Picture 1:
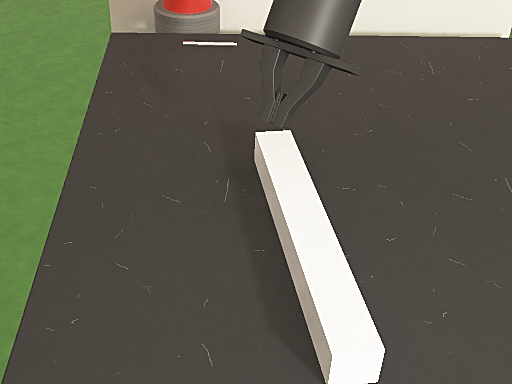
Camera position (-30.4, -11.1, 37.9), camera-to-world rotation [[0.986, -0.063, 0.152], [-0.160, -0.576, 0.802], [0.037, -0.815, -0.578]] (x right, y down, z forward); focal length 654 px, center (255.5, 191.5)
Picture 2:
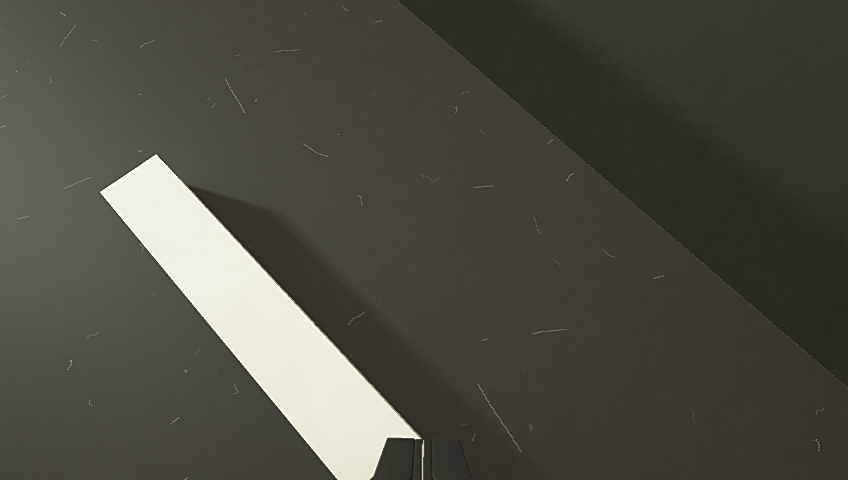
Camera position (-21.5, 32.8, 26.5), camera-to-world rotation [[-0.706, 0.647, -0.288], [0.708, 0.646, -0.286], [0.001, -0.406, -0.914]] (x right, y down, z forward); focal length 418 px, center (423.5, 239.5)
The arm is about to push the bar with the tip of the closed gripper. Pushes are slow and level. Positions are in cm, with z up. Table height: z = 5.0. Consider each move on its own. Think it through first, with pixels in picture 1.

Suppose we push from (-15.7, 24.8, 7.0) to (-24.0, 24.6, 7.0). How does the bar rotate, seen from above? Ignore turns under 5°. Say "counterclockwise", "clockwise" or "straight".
Center of mass: (305, 233)
Path: (359, 239) to (249, 248)
Looking along the push, its line passes 1.8 cm left of the center of mass.
Pushing on the left turns it clockwise.
Answer: clockwise

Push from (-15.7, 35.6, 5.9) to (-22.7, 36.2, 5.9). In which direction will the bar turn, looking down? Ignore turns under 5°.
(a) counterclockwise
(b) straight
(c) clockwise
Center of mass: (305, 233)
Path: (322, 172) to (243, 173)
Looking along the push, its line passes 9.4 cm right of the center of mass.
Pushing on the right turns it counterclockwise.
Answer: a
